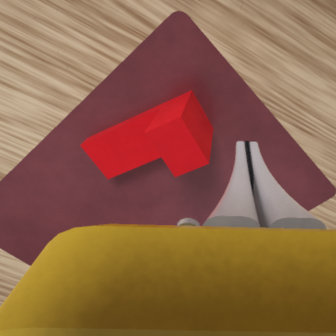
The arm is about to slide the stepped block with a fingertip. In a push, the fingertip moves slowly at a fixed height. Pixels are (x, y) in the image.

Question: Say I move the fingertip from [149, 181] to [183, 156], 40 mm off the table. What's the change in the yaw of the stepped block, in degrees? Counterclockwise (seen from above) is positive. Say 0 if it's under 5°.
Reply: 13
